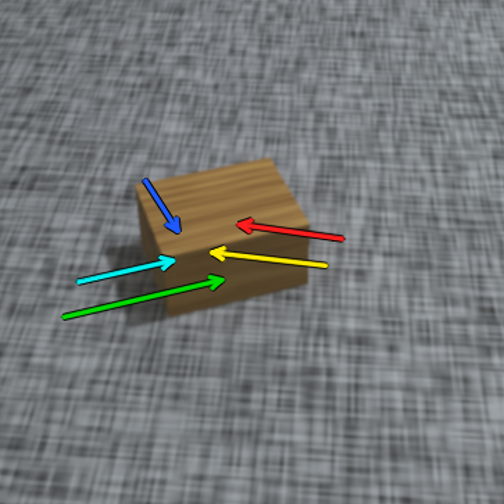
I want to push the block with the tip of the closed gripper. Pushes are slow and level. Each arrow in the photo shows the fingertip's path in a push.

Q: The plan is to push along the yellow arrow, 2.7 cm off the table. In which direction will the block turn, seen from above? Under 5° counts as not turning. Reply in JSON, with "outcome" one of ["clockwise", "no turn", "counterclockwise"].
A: {"outcome": "clockwise"}
